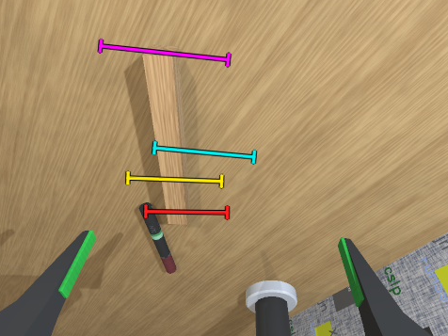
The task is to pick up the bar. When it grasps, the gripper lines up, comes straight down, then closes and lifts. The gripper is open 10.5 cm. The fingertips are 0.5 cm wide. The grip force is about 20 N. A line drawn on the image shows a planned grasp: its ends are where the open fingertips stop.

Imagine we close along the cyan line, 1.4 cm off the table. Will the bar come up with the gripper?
Yes.
